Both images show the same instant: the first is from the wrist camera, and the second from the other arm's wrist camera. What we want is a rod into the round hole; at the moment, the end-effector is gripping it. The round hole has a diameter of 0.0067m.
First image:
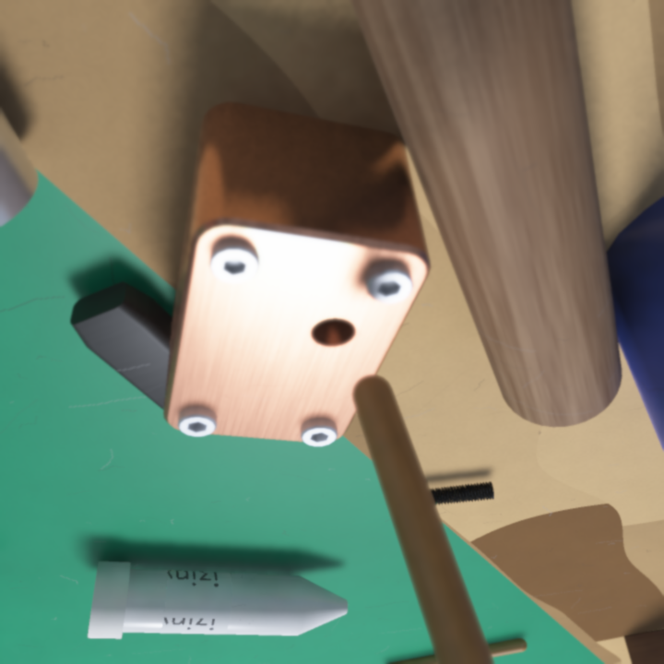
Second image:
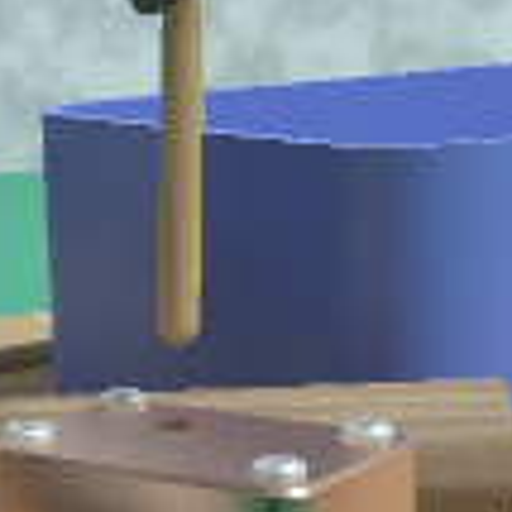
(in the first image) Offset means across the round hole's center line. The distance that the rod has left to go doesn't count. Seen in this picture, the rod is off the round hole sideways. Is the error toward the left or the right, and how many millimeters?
Toward the right, 4 mm
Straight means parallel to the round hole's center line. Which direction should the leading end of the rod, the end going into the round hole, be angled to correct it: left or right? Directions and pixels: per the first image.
right
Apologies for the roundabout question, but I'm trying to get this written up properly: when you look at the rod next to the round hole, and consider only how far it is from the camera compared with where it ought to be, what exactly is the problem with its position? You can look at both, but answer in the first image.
It's too close to the camera
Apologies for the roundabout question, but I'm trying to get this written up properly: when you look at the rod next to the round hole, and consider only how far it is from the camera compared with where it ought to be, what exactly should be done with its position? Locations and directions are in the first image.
Move it farther from the camera
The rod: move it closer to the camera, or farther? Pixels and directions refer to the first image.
Farther
